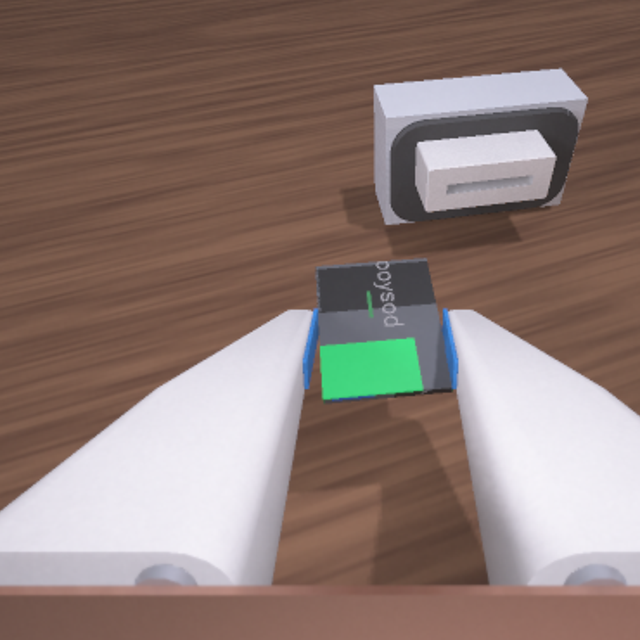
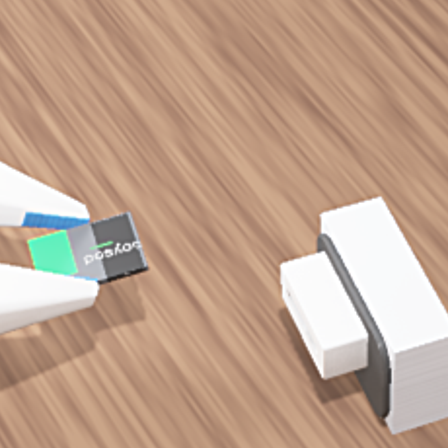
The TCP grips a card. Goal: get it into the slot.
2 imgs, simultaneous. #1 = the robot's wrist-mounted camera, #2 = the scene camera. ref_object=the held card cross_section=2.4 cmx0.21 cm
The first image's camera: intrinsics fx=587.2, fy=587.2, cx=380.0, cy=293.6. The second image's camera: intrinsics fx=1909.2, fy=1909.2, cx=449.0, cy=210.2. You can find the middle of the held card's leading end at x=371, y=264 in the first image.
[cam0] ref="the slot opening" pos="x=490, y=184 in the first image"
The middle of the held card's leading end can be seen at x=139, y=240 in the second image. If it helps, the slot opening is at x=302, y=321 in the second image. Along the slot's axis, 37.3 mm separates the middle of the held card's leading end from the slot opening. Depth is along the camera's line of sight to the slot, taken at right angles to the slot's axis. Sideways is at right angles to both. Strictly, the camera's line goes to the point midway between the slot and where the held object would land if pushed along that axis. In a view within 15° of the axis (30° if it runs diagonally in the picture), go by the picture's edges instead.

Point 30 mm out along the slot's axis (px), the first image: x=527, y=255
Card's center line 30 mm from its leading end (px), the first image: x=387, y=386
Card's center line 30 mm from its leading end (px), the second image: x=42, y=268
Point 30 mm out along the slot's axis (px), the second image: x=206, y=349
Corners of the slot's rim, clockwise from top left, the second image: x=287, y=288, x=316, y=347, x=317, y=355, x=287, y=296
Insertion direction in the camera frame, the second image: [0.92, -0.26, 0.30]
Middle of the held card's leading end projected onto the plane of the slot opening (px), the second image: x=256, y=208
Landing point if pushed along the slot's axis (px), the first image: x=346, y=168
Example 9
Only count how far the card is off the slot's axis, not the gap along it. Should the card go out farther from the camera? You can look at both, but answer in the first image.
Yes
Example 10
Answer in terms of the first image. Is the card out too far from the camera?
No
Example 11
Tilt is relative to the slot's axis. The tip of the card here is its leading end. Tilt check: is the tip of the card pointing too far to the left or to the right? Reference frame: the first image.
right
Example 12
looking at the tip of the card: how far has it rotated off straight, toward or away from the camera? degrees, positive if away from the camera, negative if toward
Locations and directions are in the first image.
-4.1°
